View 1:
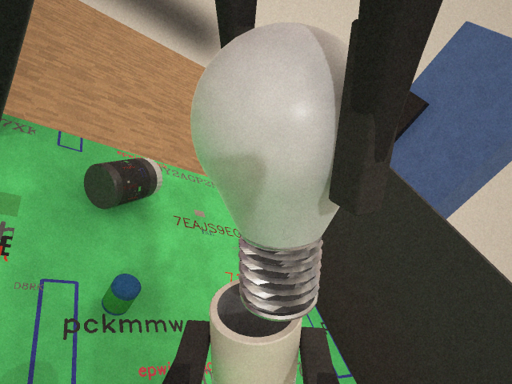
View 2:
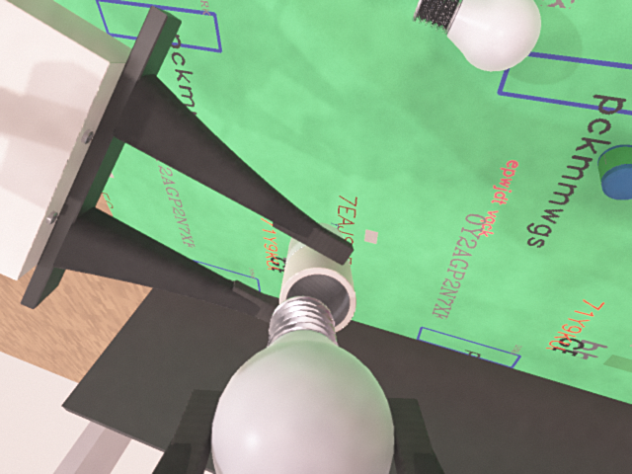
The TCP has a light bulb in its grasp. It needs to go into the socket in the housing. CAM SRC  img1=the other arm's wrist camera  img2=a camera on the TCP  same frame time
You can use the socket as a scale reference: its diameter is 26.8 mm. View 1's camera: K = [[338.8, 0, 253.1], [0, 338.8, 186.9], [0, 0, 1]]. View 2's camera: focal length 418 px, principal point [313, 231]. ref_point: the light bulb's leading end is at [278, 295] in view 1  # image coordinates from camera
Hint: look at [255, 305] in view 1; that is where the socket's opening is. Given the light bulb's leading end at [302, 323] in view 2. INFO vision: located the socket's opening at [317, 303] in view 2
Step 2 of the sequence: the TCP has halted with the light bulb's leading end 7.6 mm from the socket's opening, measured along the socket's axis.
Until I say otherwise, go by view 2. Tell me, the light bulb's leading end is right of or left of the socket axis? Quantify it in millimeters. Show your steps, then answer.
Leading end at [302, 323], socket at [317, 303]
Gap along the axis ≈ 7.6 mm
Pushed straight in, it lands at [302, 313]
Its miss has a component of 14.6 px left
Scale that way ≈ 2.4 px/mm
Offset = 14.6 / 2.4 = 6.1 mm
Answer: 6.1 mm left

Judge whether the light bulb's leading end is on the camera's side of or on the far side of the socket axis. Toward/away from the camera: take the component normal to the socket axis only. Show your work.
View 2: leading end at [302, 323], socket at [317, 303]
View 1: leading end at [278, 295], socket at [255, 305]
Let g be the gap along the axis, d the offset away from view 2's camera, and s the offset to the right in view 2
s ≈ -6.1 mm
In view 2 it looks 7.7 mm out along the axis: 0.48 g + 0.88 d + 0.03 s = 7.7
In view 1 it looks 3.6 mm out along the axis: 0.73 g + 0.33 d + 0.59 s = 3.6
Solving: g = 7.7 mm, d = 4.8 mm
Answer: Far side

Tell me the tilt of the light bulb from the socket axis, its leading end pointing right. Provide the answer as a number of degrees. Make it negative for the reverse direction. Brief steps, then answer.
Leading end at [302, 323]
50 mm back along its center line: [303, 415]
If it were straight, that would be at [296, 415]
The difference has a component of 7.0 px right
At about 3.48 px/mm, that's 7.0 / 3.48 = 2.0 mm
Its tail end leans asin(2.0 / 50) = 2° that way, so its leading end points left
Answer: -2
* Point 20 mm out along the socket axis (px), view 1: [257, 257]
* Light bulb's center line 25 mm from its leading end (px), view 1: [280, 227]
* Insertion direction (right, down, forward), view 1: [-0.02, 0.92, 0.40]
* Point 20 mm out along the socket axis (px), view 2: [317, 329]
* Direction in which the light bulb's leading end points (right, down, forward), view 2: [-0.03, -0.32, 0.95]
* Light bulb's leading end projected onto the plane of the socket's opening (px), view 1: [277, 312]
